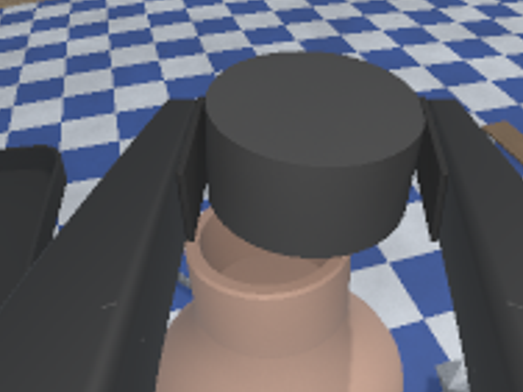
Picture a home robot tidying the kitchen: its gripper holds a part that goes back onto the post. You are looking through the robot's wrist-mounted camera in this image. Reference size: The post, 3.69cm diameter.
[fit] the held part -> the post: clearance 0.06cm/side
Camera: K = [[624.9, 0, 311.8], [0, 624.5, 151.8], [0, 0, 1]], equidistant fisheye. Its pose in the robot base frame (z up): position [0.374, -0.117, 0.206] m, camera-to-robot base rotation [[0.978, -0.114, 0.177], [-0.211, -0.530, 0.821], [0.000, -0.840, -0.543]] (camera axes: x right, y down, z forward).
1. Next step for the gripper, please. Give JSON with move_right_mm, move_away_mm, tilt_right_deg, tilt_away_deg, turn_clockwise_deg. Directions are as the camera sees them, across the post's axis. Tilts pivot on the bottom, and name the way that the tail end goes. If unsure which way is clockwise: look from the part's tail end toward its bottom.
{"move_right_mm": -8.9, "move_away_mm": -1.1, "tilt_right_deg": -4, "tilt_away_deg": 3, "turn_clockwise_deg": 0}
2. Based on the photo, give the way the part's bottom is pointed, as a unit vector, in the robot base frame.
[-0.07, 0.06, -1.00]
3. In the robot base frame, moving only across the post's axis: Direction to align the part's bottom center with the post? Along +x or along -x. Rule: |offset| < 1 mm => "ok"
-x
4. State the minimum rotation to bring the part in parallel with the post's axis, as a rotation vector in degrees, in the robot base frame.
[-4, -4, 0]
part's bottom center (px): (307, 188)
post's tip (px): (267, 236)
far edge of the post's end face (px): (268, 189)
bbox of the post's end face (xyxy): [188, 189, 348, 294]
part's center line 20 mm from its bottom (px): (315, 106)
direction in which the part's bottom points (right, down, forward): [-0.08, 0.81, 0.58]
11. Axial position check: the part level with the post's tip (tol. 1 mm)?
no
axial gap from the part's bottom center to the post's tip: 0.0120 m
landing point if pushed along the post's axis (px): (308, 232)
